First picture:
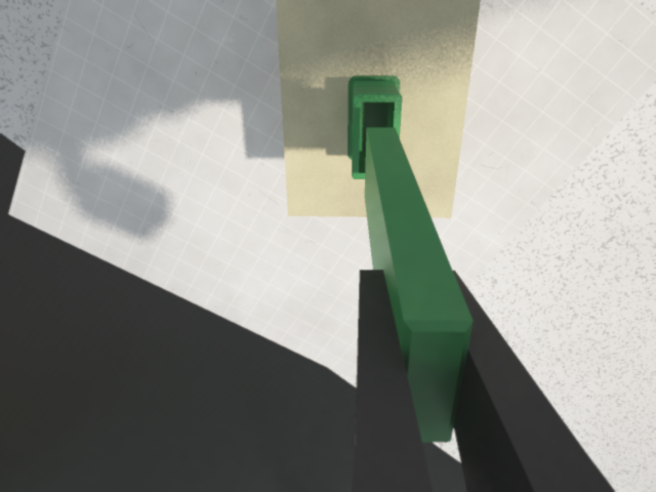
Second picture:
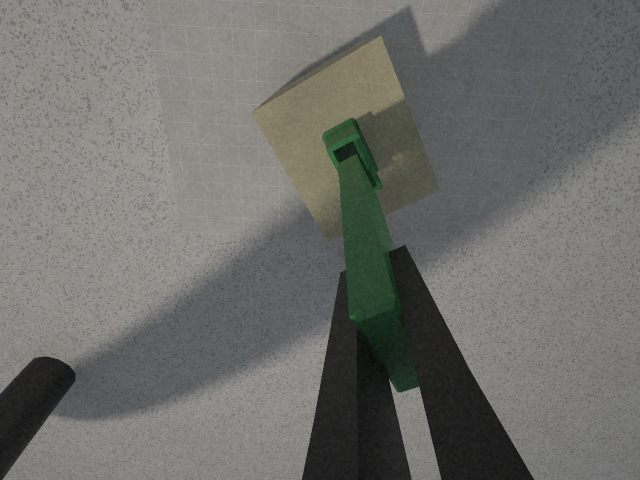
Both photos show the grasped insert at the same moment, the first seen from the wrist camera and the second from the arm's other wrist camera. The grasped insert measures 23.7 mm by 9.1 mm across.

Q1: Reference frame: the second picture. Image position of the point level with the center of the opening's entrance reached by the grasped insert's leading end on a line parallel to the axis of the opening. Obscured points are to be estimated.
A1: [354, 166]

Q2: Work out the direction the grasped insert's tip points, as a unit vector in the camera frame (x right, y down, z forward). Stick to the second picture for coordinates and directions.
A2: [0.02, -0.48, 0.87]

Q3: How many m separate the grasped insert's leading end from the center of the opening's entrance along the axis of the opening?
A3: 0.0230 m

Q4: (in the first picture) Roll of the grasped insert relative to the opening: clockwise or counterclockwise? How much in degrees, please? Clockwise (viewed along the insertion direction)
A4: 0°

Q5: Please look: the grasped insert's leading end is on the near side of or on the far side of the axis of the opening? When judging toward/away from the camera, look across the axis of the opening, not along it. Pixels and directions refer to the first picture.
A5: Far side

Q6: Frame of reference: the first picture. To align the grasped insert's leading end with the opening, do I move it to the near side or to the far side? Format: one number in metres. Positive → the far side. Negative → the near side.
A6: -0.0015

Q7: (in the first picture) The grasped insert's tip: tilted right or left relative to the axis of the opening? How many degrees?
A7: Left, 1°

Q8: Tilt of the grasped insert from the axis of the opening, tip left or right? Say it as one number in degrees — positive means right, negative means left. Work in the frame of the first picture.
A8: -1

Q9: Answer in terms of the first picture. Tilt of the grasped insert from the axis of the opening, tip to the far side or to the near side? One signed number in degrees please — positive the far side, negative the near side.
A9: -1

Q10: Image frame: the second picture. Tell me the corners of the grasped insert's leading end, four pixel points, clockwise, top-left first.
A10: [340, 163], [355, 156], [375, 197], [361, 204]

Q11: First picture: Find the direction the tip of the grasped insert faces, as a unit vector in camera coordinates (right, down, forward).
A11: [0.02, -0.48, 0.87]

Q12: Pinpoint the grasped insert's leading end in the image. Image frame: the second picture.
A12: [358, 181]

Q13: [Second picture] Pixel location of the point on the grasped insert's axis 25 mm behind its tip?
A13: [363, 202]

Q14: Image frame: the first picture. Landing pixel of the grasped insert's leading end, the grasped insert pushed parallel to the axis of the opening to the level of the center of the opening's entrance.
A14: [375, 143]

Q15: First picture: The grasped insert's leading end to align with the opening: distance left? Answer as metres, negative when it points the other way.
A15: -0.0003

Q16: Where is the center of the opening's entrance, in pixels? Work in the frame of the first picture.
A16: [376, 139]

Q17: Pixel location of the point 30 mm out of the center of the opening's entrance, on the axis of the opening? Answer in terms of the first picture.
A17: [380, 164]

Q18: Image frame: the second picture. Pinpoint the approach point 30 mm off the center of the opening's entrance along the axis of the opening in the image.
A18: [361, 189]

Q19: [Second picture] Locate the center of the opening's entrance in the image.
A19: [355, 169]

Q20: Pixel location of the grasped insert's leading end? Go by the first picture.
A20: [378, 162]

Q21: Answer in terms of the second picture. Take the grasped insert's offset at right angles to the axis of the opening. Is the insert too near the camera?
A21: Yes

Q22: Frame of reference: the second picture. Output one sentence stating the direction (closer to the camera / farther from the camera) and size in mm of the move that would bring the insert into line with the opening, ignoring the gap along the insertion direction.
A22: Move it 1.5 mm farther from the camera.
